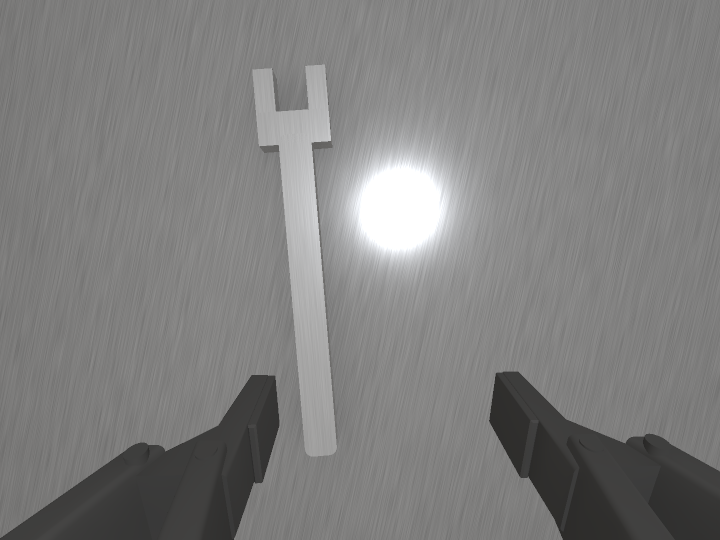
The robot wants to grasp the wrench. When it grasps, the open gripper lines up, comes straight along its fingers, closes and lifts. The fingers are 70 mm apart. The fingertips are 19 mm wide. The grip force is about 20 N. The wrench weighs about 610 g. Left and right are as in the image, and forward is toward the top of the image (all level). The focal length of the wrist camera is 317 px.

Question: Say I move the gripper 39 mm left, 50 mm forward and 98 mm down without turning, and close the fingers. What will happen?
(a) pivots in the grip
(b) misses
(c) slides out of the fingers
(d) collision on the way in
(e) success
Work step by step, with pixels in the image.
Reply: Open fingertips: [252, 253] and [363, 253]
Their height above the table: 20 mm
Way in: clear.
Between the pads: nothing. They close 6 mm short of it.
Answer: b
